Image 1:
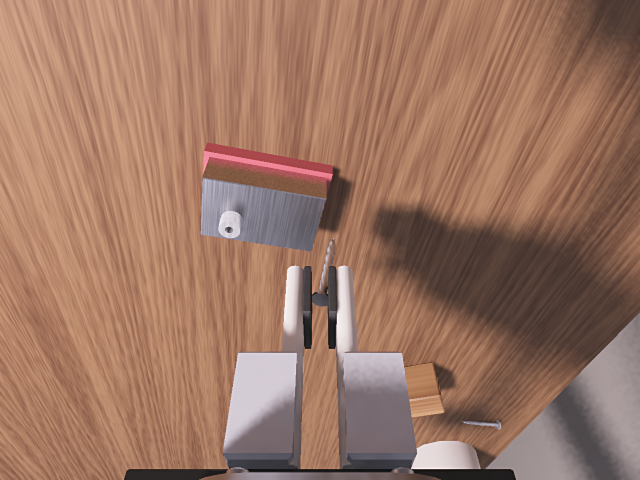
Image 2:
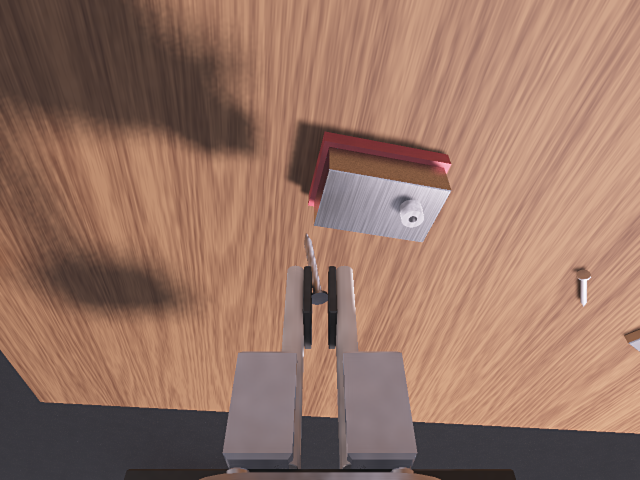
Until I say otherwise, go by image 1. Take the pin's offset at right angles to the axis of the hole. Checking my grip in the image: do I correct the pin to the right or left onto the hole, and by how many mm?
Left, 41.8 mm
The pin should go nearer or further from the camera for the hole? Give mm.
Further, 7.0 mm.
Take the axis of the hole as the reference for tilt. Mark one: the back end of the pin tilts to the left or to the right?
left
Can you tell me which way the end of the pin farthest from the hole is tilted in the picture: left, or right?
Left
